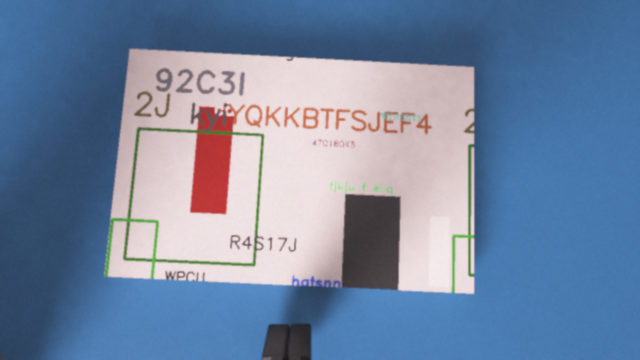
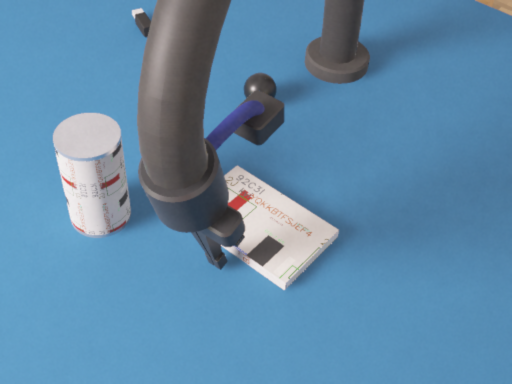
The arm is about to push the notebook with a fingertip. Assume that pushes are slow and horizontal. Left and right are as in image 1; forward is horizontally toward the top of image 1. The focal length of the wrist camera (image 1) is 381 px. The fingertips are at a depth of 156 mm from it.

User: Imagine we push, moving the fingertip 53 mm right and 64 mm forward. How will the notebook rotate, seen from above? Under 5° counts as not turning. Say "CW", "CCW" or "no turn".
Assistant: CCW
